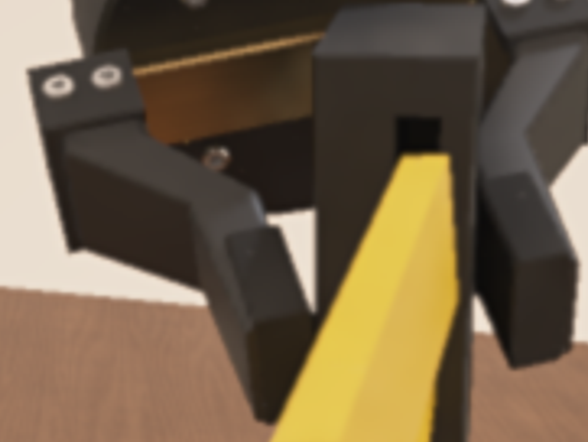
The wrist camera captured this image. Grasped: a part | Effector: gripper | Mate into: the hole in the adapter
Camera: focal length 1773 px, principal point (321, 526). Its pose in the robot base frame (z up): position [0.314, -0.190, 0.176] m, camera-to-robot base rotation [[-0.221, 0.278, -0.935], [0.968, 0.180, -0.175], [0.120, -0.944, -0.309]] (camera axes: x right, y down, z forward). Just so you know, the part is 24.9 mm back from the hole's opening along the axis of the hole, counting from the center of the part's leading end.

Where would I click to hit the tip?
(430, 229)

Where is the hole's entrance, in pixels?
(416, 186)

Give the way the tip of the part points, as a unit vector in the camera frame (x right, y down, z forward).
[0.16, -0.45, 0.88]

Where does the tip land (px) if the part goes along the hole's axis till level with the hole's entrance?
(438, 184)

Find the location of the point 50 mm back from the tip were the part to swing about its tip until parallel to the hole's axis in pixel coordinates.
(409, 350)

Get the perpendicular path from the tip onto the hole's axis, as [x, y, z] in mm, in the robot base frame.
[0.3, -3.0, -0.6]

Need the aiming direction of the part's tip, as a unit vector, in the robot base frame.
[-0.98, -0.08, 0.17]

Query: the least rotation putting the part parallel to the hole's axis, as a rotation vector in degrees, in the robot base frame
[1, -3, 3]

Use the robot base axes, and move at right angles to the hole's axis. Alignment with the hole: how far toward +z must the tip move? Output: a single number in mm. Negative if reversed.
-1

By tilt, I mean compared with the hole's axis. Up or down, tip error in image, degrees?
Up 3°

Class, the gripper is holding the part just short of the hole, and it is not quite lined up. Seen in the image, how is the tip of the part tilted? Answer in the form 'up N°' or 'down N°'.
up 3°

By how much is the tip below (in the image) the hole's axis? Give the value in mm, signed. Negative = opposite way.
0

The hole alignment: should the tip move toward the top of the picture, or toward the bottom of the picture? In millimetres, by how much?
0 mm

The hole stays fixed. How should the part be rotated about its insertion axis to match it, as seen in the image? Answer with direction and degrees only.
clockwise 5 degrees

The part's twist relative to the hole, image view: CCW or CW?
CCW

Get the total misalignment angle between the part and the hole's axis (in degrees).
5°
